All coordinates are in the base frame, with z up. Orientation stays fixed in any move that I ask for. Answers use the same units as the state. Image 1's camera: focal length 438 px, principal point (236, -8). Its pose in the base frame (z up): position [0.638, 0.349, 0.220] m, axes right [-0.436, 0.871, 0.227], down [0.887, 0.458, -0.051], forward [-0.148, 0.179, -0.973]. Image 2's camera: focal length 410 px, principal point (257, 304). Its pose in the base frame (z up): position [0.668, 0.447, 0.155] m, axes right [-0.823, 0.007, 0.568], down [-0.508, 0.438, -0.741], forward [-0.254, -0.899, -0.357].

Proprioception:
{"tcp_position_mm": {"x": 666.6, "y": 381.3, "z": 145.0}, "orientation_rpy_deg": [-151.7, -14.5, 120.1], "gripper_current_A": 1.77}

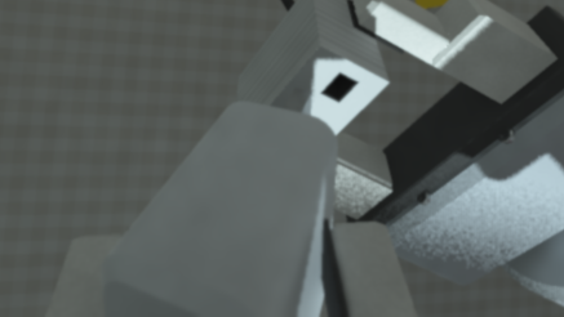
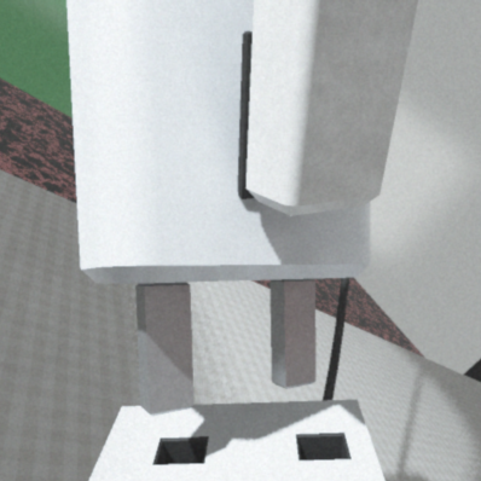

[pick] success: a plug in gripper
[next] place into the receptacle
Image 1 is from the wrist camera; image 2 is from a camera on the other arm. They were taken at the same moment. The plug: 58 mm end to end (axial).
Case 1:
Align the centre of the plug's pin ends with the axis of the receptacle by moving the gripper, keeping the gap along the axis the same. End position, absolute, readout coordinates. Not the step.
{"x": 665.0, "y": 383.9, "z": 146.2}
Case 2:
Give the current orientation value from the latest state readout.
[-151.7, -14.5, 120.1]
